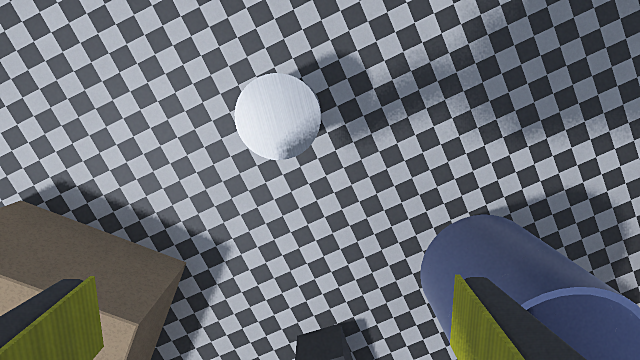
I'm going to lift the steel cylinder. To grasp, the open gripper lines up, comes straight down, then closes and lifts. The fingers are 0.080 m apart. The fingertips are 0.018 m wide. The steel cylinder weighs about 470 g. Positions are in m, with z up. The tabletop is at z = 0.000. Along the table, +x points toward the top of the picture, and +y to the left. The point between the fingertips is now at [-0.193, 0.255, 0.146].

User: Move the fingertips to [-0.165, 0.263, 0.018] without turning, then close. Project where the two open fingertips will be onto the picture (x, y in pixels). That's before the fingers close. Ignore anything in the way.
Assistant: [208, 133] and [361, 132]

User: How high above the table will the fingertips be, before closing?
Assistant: 0.018 m

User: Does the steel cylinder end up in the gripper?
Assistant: Yes.

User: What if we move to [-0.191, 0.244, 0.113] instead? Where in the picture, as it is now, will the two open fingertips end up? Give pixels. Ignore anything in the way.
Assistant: [193, 247] and [453, 246]

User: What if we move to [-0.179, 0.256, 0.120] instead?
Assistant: [139, 219] and [421, 218]

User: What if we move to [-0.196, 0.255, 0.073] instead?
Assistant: [196, 223] and [393, 222]

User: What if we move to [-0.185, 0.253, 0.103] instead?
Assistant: [171, 221] and [416, 220]

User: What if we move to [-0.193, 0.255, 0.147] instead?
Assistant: [97, 314] and [453, 312]
